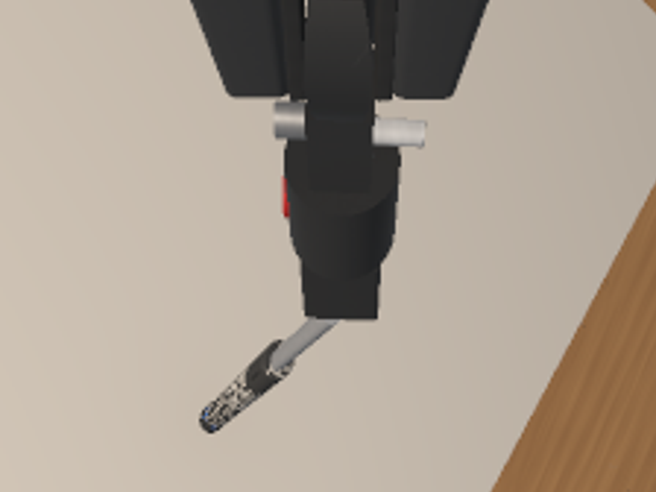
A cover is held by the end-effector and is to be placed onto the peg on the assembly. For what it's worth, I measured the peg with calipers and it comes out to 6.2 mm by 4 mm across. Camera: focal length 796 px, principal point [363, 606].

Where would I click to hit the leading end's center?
[343, 282]

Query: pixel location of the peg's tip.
[334, 310]

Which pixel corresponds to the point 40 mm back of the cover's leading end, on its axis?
[341, 51]

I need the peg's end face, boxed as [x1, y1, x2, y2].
[323, 295, 345, 325]

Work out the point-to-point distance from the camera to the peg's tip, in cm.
16.7 cm

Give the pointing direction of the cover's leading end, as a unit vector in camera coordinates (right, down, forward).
[-0.02, 0.24, 0.97]

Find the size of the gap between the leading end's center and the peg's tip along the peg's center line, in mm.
29.2 mm

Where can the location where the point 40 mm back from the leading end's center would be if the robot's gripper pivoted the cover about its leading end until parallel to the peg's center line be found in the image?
[462, 168]

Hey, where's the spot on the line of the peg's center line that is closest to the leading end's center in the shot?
[392, 258]

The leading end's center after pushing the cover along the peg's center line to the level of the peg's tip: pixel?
[292, 330]

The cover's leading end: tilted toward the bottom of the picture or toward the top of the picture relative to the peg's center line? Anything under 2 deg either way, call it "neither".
down

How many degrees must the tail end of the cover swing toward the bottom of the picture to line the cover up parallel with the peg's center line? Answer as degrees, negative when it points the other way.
18

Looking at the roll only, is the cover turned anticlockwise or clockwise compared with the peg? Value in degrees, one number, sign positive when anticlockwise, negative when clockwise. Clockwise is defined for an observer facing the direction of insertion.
18

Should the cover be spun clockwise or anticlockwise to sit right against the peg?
clockwise

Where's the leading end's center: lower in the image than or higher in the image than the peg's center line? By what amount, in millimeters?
lower, 4.8 mm

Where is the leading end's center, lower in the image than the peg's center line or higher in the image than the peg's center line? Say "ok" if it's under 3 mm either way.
lower
